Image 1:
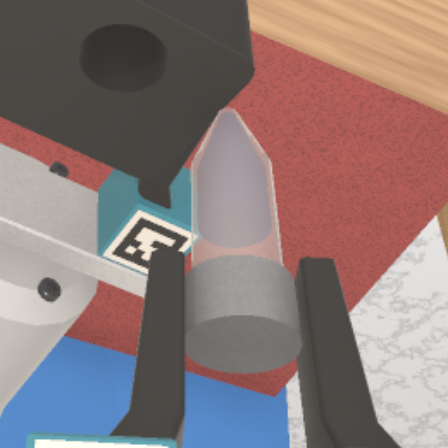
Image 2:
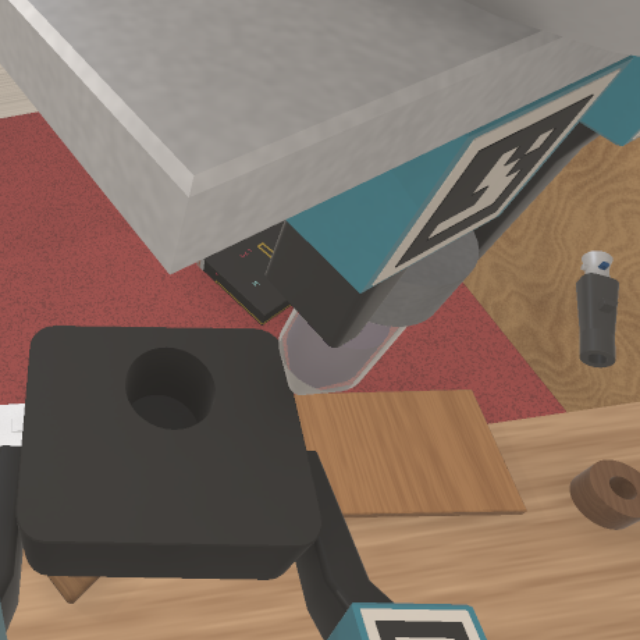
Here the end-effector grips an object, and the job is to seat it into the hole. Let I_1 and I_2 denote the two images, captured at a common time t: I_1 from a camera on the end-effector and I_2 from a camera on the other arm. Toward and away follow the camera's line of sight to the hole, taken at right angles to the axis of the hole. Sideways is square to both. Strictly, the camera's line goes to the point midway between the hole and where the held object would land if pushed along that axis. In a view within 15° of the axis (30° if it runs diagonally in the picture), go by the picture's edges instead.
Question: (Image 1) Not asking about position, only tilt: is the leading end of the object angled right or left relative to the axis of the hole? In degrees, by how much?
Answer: 0°
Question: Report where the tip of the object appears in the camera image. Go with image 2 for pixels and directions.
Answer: [298, 386]
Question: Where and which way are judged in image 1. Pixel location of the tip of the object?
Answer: [227, 114]
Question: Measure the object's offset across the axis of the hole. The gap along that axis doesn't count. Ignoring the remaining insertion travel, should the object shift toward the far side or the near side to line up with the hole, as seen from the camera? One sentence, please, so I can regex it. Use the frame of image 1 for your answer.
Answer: It should shift toward the near side.
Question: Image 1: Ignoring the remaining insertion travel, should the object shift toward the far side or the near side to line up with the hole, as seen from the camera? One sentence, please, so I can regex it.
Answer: It should shift toward the near side.
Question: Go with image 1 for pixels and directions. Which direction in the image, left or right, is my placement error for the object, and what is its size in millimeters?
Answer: Right, 18.9 mm
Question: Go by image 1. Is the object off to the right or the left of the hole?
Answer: It's off to the right.
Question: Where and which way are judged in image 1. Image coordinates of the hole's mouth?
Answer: [123, 59]
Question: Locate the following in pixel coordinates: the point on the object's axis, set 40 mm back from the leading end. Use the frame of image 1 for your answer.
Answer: [240, 325]
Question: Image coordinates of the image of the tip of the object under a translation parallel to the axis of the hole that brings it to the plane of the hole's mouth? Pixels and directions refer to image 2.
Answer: [297, 388]
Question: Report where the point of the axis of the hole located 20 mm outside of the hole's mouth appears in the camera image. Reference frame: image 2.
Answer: [184, 323]
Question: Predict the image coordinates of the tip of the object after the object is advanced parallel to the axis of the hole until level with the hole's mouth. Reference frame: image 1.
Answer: [227, 110]
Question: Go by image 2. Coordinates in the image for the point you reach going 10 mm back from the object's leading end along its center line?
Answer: [317, 358]
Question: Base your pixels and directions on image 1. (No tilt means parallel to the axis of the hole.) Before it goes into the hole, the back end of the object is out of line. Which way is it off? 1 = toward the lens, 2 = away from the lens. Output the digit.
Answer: 2
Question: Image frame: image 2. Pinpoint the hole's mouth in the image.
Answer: [170, 386]
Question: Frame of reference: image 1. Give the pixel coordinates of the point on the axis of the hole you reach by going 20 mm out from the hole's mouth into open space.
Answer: [114, 144]
